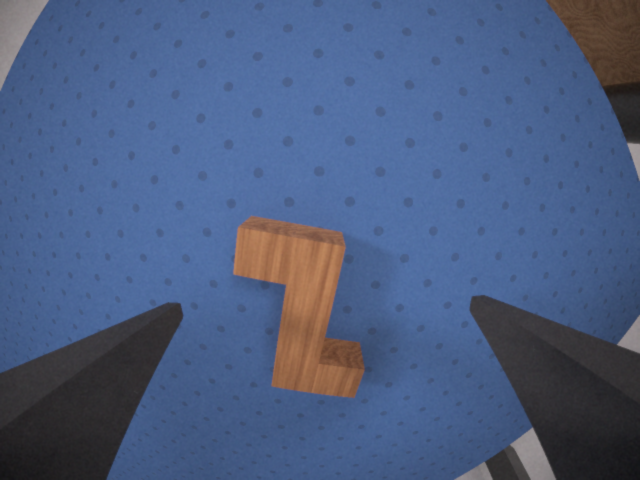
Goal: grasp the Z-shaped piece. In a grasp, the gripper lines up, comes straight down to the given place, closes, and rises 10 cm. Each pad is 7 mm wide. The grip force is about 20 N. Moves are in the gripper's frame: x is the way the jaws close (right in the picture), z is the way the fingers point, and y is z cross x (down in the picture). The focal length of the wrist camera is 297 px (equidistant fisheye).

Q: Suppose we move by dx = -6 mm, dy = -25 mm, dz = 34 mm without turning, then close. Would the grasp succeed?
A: No

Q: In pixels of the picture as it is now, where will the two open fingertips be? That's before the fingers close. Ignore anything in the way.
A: (192, 224) and (432, 218)

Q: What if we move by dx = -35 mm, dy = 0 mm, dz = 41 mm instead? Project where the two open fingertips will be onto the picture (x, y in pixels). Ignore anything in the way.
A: (157, 269) and (365, 267)

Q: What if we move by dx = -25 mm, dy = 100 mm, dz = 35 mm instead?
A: (207, 412) and (374, 416)
